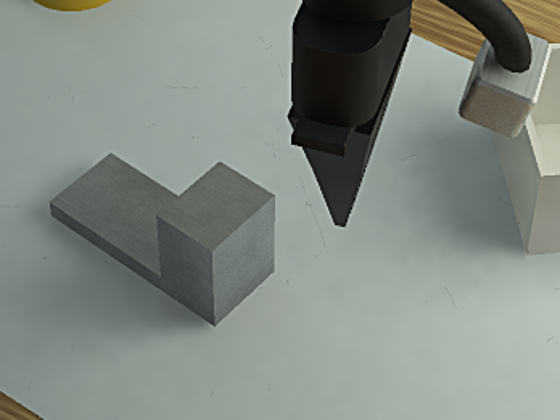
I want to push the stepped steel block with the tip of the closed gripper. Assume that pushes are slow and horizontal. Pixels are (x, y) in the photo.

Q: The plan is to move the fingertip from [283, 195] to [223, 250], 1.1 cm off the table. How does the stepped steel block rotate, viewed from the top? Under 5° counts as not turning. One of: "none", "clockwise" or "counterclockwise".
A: clockwise
